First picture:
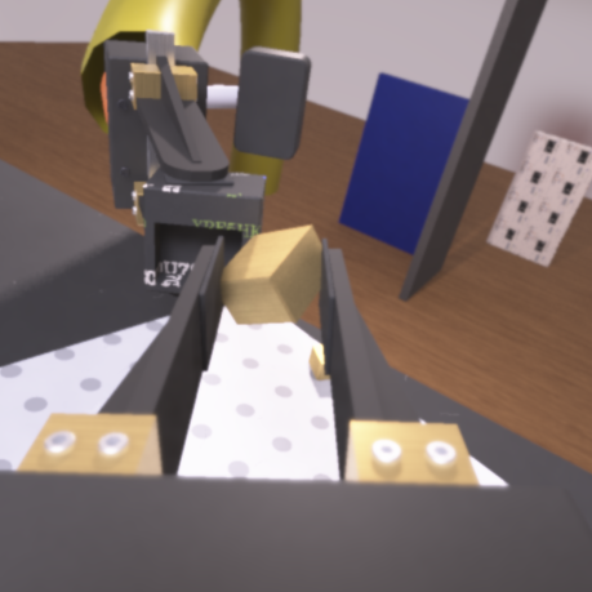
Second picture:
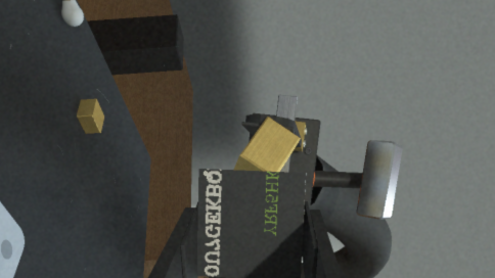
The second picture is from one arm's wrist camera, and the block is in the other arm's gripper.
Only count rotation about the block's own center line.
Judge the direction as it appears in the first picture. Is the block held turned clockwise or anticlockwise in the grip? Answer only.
anticlockwise
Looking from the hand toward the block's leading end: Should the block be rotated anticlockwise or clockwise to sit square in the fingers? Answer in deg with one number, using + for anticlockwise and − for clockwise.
-30
